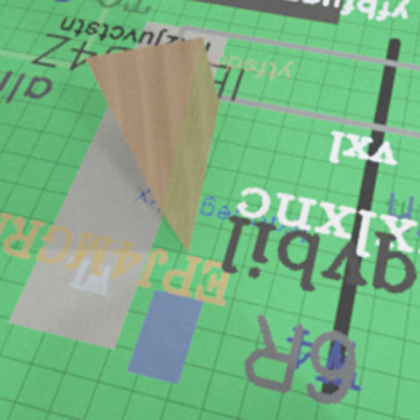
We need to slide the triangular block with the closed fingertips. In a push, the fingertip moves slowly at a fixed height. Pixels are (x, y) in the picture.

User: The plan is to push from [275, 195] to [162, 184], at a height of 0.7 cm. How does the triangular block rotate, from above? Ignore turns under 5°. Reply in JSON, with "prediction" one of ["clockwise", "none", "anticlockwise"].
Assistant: {"prediction": "clockwise"}
